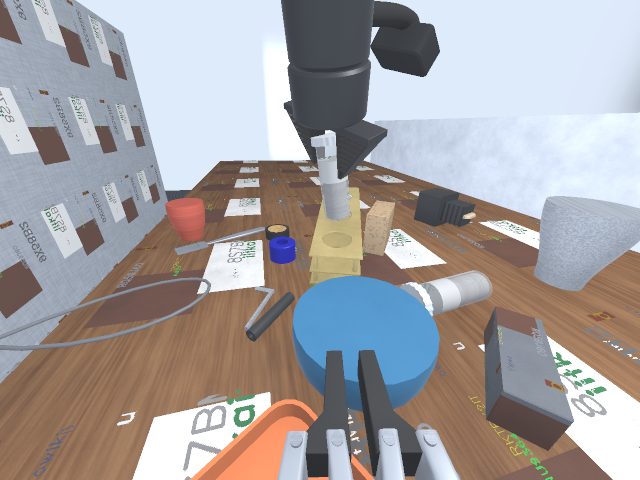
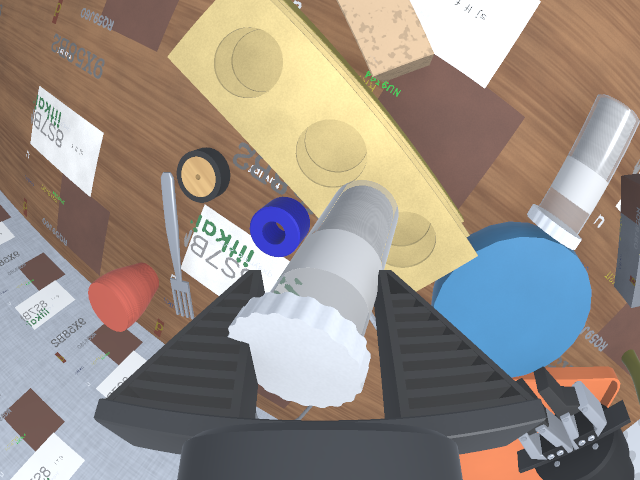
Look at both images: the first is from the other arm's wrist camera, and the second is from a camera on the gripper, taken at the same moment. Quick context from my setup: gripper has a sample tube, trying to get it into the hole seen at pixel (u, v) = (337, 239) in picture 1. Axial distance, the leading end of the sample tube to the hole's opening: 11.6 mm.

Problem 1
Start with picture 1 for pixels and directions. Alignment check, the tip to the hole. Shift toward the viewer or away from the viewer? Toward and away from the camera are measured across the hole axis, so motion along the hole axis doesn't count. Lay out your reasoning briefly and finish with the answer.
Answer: Picture 1: tip at [337, 215], hole at [337, 239]
Picture 2: tip at [365, 210], hole at [403, 241]
Let g be the gap along the axis, d the offset away from picture 1's camera, and s the offset to the right in picture 1
s ≈ -0.5 mm
In picture 1 it looks 25.6 mm out along the axis: 0.82 g + 0.57 d = 25.6
In picture 2 it looks -14.5 mm out along the axis: 0.51 g - 0.74 d - 0.44 s = -14.5
Solving: g = 11.8 mm, d = 28.0 mm
So: toward
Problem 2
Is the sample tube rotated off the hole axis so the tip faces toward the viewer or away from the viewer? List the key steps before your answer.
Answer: If it were straight, the sample tube would be seen about 61° from end-on
It's seen about 66° from end-on
Its back end leans 66 - 61 = 5° away from the viewer, so its tip points toward the viewer
So: toward
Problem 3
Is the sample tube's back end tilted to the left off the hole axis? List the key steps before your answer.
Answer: Tip at [337, 215]
50 mm back along its center line: [333, 170]
If it were straight, that would be at [340, 171]
The difference has a component of 7.3 px to the left
At about 1.01 px/mm, that's 7.3 / 1.01 = 7.2 mm
Its back end leans asin(7.2 / 50) = 8° that way, so its tip points to the right
So: yes
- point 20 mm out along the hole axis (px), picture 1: [337, 222]
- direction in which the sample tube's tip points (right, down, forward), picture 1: [0.13, 0.86, 0.49]
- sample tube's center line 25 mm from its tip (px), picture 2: [351, 241]
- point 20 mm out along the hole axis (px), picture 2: [406, 264]
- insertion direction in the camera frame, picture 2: [0.15, -0.51, 0.85]
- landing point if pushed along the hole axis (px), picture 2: [366, 199]
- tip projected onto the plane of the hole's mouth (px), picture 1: [337, 224]
